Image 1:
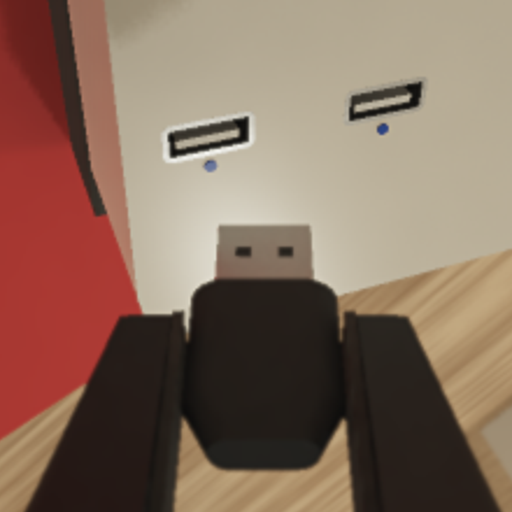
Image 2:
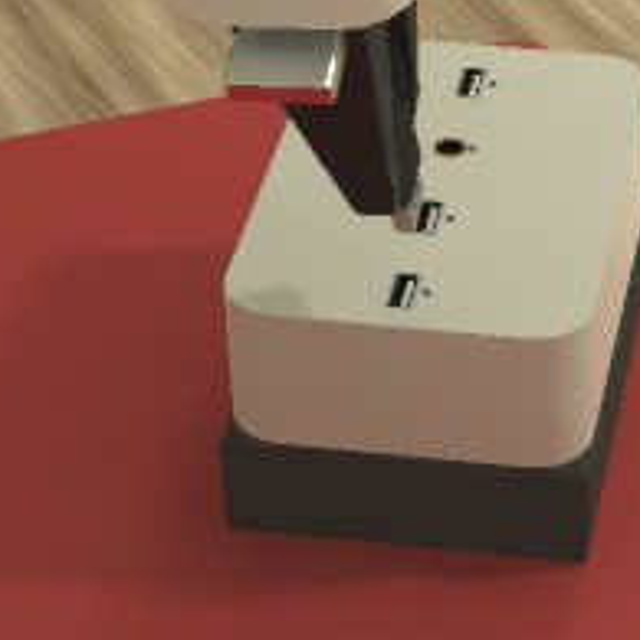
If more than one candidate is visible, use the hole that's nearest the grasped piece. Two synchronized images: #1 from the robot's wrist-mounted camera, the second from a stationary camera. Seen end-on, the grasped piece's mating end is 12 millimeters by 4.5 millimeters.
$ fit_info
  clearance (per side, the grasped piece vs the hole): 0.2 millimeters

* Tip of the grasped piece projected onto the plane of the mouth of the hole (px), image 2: [412, 289]
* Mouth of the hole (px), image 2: [403, 290]
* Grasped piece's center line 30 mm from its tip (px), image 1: [264, 419]
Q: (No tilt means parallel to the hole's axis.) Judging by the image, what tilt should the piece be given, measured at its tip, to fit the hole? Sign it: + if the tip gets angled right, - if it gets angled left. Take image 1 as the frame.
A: -18°
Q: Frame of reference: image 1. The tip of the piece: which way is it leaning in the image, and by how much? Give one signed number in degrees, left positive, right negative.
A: -18°
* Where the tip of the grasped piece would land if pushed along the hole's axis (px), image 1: [215, 145]
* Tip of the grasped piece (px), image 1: [264, 237]
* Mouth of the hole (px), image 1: [209, 137]
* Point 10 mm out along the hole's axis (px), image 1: [231, 178]
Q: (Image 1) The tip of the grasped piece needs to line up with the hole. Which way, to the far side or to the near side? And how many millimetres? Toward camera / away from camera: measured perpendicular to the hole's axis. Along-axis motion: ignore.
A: Near side, 1.9 mm
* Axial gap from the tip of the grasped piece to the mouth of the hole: 20.9 mm
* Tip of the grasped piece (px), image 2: [409, 210]
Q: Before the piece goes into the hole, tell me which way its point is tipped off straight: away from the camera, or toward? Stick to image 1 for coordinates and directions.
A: Away
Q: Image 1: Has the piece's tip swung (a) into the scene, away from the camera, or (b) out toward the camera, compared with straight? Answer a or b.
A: a
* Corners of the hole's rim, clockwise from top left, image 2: [397, 273], [419, 275], [409, 308], [387, 306]
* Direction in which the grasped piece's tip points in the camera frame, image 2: [0.12, 0.56, 0.82]
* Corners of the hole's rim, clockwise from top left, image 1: [167, 132], [249, 115], [249, 142], [169, 158]
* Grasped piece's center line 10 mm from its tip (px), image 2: [401, 183]
